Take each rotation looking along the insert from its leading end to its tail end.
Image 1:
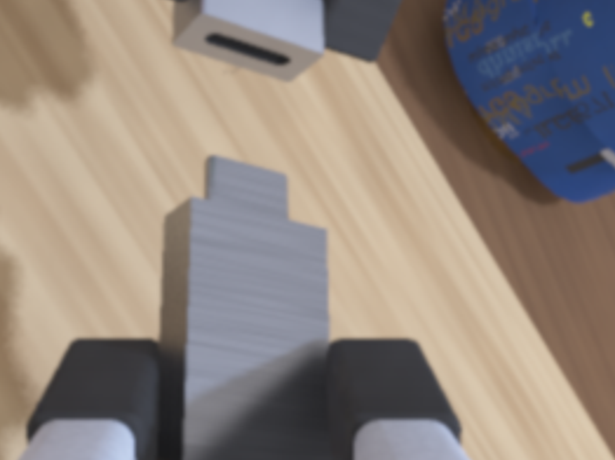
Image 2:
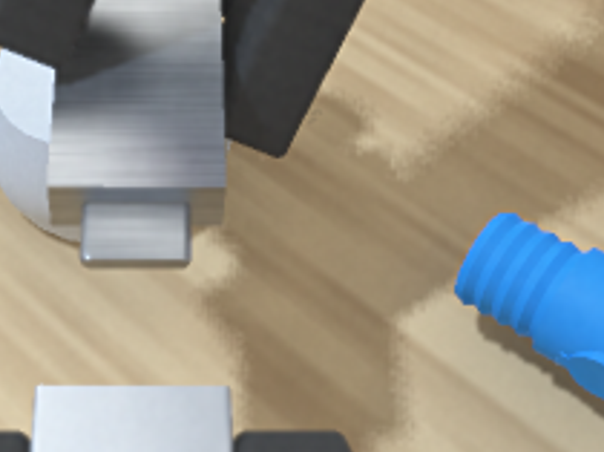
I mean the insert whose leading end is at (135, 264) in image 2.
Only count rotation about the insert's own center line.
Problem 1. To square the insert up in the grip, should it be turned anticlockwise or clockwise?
Clockwise

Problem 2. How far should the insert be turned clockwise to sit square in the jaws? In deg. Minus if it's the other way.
31

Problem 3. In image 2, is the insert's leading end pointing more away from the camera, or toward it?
Toward
